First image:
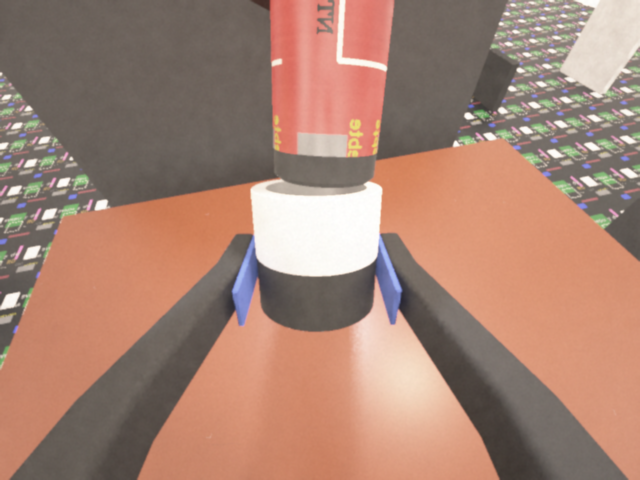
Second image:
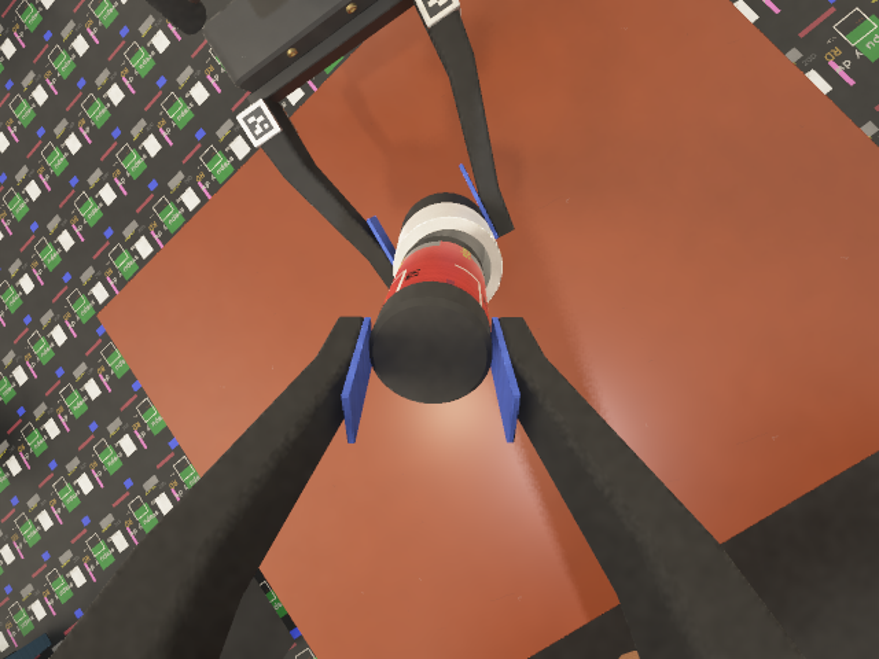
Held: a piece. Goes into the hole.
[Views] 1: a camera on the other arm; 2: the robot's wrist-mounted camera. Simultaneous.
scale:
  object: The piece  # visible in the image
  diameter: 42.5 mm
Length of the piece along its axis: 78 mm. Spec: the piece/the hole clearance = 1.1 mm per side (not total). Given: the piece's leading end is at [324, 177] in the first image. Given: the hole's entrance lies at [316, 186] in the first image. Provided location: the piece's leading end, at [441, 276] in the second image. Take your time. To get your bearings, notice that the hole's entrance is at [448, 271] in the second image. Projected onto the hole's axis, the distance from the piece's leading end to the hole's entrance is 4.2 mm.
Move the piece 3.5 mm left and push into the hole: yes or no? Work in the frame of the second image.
No. That move goes the wrong way. Swing the piece's back end 4° right and 3° farther from the camera, pivoting on its leading end. Shift the piece 3.5 mm right. Then guide it straight in.
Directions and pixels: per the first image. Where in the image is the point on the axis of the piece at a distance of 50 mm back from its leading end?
[330, 40]
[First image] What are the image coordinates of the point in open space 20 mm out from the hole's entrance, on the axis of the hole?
[316, 138]
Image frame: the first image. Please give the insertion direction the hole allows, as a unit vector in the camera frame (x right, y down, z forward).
[0.00, 0.94, 0.34]
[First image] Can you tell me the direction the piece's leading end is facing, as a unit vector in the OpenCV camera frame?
[-0.04, 0.91, 0.41]
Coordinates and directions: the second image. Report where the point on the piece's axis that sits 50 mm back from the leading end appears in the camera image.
[435, 319]
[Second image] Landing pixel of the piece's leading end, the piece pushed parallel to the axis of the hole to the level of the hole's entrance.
[441, 273]
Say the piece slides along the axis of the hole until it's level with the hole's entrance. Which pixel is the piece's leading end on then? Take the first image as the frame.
[324, 186]
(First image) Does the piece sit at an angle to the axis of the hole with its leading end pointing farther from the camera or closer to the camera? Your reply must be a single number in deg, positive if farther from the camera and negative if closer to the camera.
4
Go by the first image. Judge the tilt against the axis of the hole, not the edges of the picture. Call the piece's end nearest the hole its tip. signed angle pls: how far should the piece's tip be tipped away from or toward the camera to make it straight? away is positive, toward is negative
-4°
